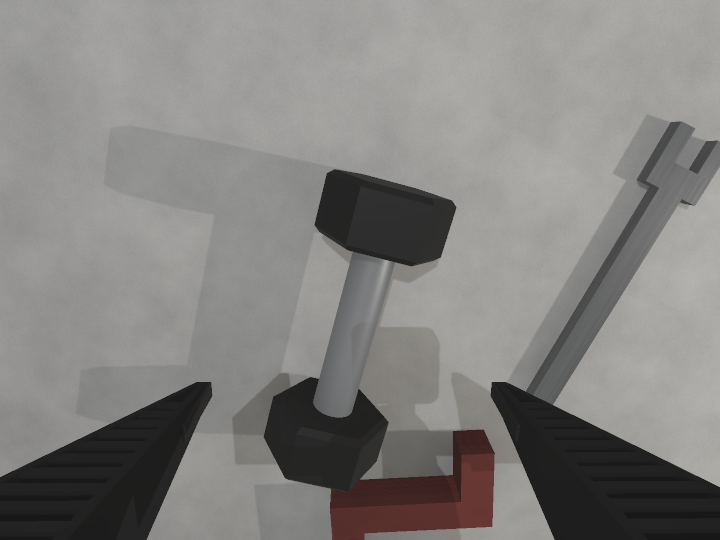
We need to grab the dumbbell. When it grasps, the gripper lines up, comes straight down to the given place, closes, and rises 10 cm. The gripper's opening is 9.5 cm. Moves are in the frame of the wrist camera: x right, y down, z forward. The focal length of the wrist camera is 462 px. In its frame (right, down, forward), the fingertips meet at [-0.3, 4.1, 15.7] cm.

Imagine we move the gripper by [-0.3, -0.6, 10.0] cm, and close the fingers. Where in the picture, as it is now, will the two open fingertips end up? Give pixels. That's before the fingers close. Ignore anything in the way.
[265, 331] and [435, 331]

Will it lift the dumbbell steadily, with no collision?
No

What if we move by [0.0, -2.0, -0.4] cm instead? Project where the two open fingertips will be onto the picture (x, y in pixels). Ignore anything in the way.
[207, 333] and [494, 333]

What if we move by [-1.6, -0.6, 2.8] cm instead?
[194, 354] and [430, 355]

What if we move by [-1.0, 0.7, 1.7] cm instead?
[200, 394] and [451, 394]

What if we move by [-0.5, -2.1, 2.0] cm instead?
[215, 319] and [462, 320]
